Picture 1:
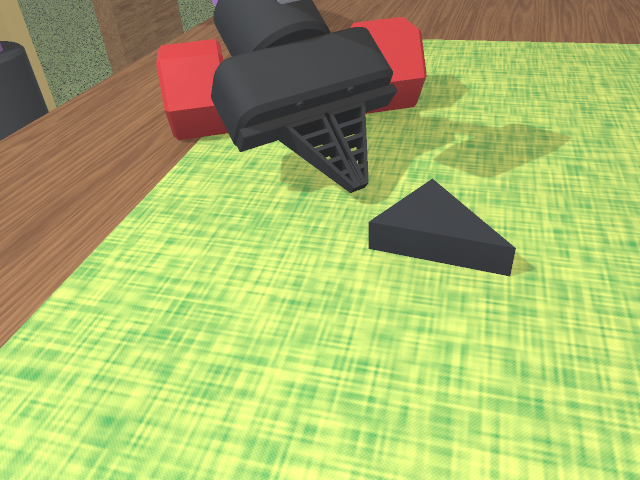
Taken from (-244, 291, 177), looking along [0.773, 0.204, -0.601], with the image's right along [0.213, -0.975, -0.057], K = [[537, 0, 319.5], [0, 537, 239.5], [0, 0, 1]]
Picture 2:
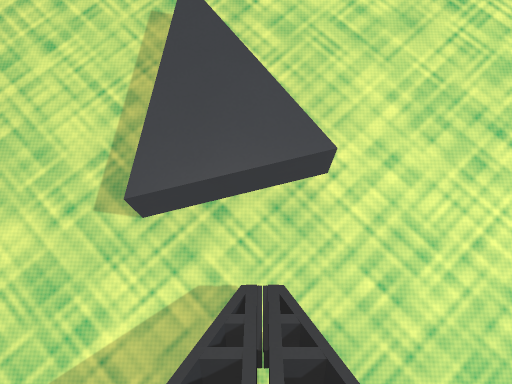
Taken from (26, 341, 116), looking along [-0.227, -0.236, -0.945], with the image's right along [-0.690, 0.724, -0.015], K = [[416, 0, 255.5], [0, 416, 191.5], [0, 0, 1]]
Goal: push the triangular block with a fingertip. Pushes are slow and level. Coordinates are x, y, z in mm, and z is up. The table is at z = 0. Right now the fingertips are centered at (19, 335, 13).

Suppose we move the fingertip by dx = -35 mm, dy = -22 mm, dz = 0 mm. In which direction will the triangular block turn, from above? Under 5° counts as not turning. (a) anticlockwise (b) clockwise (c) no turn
a

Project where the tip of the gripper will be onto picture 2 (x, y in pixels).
(292, 142)

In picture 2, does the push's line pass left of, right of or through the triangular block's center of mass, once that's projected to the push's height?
Right of it

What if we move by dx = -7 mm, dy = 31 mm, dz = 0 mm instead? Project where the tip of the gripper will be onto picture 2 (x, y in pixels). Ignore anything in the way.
(382, 368)

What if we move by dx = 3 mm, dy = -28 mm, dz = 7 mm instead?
(169, 221)
